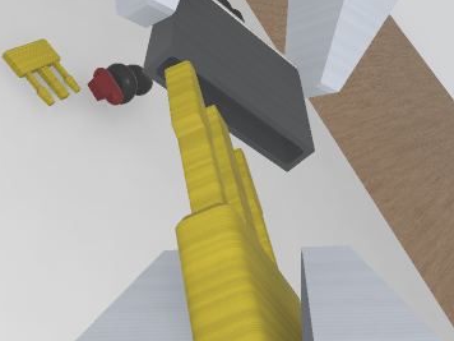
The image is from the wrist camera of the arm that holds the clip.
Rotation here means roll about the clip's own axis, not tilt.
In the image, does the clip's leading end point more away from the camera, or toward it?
Away

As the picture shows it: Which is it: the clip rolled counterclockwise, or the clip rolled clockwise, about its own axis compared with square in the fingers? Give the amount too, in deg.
Counterclockwise, 15°
